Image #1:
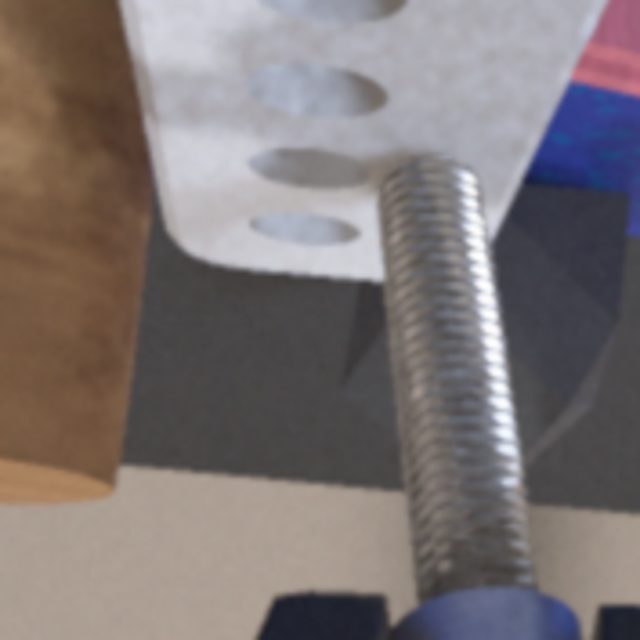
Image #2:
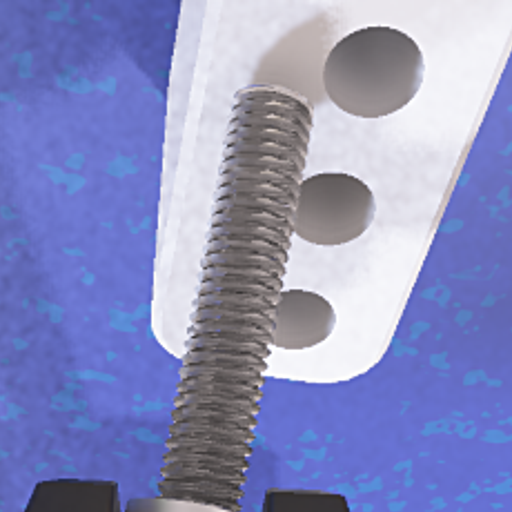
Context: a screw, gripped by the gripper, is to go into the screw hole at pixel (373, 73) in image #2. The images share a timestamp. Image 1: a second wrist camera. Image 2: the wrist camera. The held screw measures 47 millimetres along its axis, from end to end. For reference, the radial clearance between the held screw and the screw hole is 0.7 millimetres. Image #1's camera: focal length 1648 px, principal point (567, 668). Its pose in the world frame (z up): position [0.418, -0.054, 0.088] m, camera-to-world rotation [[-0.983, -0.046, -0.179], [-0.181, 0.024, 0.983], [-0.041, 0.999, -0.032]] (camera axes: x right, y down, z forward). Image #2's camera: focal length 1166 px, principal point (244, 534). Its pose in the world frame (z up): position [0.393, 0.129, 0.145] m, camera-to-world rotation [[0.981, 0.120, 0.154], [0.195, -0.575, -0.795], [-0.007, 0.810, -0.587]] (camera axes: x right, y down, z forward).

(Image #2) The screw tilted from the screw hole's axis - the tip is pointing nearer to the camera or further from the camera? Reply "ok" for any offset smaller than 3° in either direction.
nearer
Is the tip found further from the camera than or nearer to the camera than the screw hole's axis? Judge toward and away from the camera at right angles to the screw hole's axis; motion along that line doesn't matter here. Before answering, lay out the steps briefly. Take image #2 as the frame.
Image #2: tip at (273, 105), screw hole at (373, 73)
Image #1: tip at (428, 190), screw hole at (310, 169)
Let g be the gap along the axis, d the offset away from image #2's camera, and s the offset to the right in image #2
s ≈ -9.3 mm
In image #2 it looks 1.4 mm out along the axis: 0.54 g + 0.84 d + 0.06 s = 1.4
In image #1 it looks 0.7 mm out along the axis: 0.95 g - 0.3 d + 0.09 s = 0.7
Solving: g = 2.0 mm, d = 1.1 mm
So: further
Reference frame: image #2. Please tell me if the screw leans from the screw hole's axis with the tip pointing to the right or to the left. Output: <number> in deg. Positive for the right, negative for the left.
13
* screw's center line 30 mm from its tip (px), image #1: (469, 522)
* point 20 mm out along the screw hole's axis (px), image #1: (298, 433)
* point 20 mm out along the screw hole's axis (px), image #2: (387, 214)
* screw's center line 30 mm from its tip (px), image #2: (215, 415)
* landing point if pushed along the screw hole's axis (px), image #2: (273, 92)
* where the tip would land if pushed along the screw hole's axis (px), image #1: (429, 164)
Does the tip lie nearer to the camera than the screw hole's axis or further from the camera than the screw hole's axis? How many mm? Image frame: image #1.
nearer, 3.4 mm
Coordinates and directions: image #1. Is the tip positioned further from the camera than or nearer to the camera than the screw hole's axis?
nearer
